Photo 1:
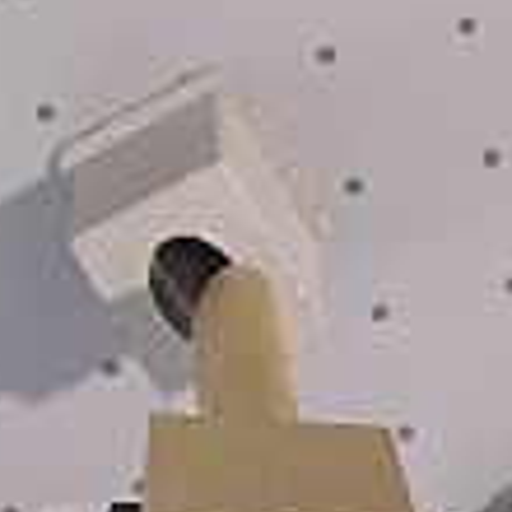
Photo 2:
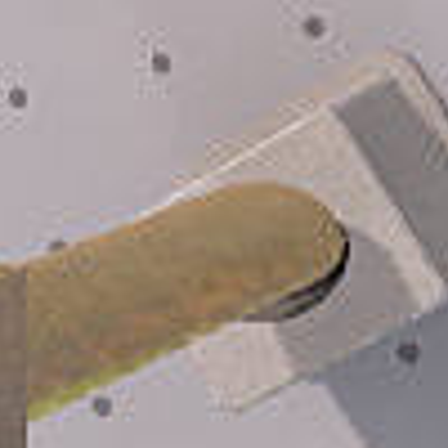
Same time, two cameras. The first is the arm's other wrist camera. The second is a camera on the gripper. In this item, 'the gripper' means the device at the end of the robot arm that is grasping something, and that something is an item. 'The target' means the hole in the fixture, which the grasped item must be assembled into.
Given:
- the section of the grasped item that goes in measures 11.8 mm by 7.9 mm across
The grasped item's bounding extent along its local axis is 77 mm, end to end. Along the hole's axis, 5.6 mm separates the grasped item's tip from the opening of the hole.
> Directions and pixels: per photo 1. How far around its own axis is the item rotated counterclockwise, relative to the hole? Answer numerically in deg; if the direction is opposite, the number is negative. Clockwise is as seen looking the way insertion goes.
-34
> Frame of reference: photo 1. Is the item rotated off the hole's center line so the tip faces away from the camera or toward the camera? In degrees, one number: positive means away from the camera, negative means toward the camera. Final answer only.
8
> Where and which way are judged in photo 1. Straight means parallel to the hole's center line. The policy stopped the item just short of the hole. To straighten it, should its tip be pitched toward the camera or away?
Its tip should be pitched toward the camera.
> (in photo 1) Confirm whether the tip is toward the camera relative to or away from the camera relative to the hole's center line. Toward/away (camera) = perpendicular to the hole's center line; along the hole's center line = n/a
away
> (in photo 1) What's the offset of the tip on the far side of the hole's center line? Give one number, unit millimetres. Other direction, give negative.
1.2
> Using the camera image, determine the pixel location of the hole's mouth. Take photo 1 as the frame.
(199, 292)
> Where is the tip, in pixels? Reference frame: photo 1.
(237, 326)
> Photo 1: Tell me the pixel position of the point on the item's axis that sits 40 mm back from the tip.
(252, 467)
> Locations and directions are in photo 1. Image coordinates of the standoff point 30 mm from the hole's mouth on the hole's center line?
(201, 432)
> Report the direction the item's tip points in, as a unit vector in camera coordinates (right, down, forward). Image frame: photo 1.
[-0.08, -0.23, 0.97]
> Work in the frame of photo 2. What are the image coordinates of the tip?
(268, 233)
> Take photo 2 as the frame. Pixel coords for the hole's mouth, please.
(276, 263)
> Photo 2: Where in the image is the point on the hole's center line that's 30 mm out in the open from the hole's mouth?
(163, 351)
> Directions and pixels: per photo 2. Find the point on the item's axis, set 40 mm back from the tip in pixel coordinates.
(16, 343)
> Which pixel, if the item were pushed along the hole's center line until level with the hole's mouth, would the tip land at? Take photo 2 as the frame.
(287, 220)
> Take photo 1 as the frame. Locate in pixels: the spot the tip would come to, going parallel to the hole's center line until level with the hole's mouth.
(236, 303)
